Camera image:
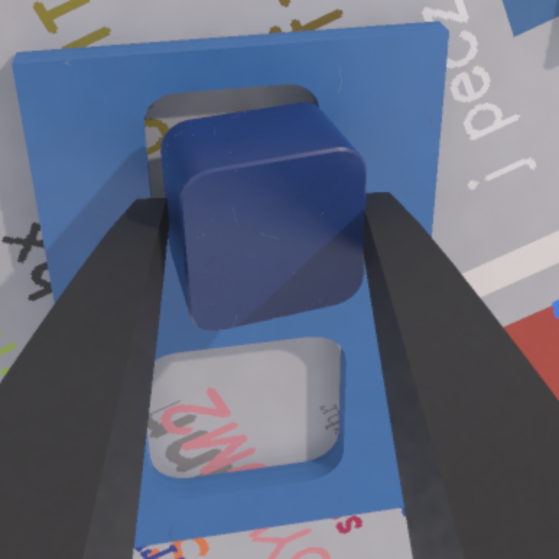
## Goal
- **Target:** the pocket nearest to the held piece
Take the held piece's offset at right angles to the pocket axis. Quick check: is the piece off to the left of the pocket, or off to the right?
It's off to the right.
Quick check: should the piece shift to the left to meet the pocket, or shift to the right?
It should shift to the left.
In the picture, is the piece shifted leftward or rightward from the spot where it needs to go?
It's shifted rightward.
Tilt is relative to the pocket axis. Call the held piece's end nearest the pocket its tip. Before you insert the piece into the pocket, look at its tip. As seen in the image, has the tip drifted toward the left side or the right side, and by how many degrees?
The left side, 9 degrees
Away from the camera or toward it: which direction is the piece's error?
Away from the camera.
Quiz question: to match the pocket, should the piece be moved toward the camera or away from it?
Toward it
